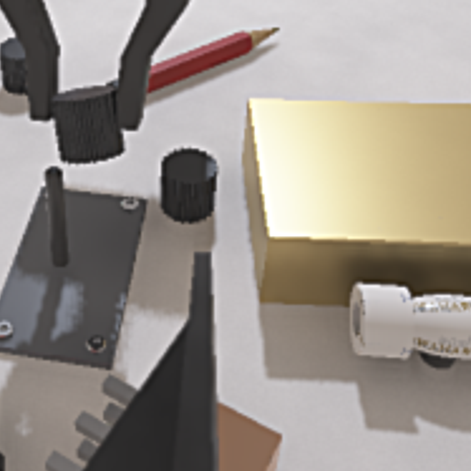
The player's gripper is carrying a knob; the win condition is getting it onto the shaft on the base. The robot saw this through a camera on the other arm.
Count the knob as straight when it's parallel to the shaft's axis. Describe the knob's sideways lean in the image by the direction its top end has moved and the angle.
Left, 6°
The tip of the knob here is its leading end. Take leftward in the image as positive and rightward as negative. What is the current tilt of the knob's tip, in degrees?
-6°
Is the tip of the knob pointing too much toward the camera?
Yes
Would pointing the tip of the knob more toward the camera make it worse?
Yes
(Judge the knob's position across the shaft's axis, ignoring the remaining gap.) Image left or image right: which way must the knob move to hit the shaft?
Image left
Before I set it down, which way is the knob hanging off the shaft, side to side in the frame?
Right
